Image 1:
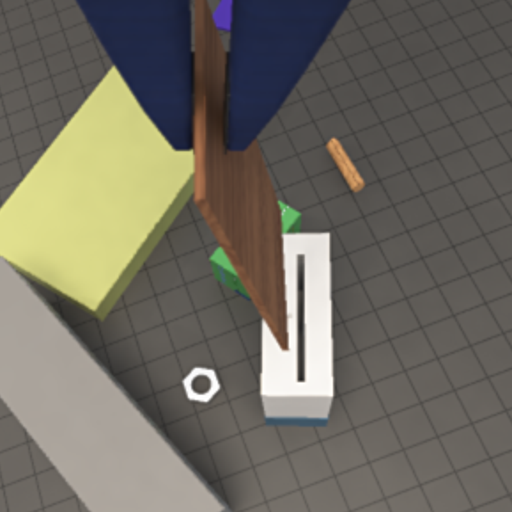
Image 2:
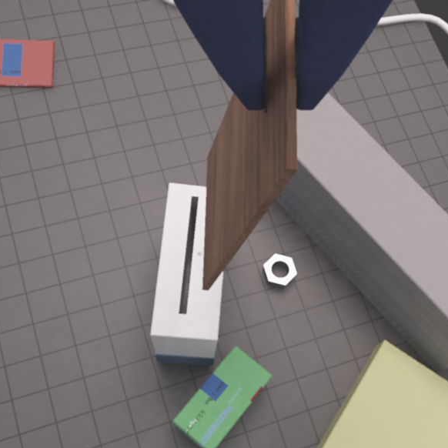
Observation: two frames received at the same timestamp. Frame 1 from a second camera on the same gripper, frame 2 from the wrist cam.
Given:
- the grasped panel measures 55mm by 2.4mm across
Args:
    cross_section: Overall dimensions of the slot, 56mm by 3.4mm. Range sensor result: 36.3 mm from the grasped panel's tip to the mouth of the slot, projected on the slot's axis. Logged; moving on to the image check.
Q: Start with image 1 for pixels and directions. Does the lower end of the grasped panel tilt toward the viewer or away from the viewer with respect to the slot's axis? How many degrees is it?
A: 0°
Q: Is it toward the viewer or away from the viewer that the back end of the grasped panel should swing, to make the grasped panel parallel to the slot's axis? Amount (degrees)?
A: 0°
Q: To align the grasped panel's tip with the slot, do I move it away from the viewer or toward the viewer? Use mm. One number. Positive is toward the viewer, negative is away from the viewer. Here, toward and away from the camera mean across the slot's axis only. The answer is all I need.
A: 0.3
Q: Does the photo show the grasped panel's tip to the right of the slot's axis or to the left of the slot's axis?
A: Left
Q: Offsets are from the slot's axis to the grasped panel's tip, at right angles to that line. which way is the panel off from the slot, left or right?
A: left
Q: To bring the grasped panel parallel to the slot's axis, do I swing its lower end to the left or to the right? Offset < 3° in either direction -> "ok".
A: Left
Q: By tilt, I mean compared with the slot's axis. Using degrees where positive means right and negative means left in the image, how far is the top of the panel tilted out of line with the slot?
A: -10°
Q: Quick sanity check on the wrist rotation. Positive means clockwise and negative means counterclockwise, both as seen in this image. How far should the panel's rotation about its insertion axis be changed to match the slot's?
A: 3°
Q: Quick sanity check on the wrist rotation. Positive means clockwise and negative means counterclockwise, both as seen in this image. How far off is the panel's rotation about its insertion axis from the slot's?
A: -3°
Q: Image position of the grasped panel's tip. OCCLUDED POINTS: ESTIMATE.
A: x=282, y=278
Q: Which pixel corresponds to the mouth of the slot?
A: x=300, y=315
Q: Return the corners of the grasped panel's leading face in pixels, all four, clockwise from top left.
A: x=275, y=211, x=281, y=210, x=289, y=350, x=282, y=351
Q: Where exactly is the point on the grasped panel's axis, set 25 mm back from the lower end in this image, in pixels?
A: x=267, y=245
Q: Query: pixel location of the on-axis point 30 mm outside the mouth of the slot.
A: x=302, y=285
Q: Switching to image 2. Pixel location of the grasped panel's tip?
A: x=207, y=221
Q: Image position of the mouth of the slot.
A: x=189, y=253
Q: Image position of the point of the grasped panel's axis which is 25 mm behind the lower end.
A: x=222, y=194
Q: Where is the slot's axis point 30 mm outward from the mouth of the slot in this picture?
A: x=189, y=225
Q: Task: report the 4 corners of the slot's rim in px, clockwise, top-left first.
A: x=191, y=195, x=198, y=196, x=186, y=314, x=178, y=313
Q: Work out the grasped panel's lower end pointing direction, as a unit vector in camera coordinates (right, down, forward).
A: [-0.31, 0.29, 0.90]
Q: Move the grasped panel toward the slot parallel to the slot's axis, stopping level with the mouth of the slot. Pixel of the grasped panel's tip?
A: x=205, y=255
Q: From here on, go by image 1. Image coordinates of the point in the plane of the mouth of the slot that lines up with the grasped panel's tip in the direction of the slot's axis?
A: x=283, y=315
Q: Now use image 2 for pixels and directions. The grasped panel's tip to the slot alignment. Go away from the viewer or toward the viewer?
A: Away
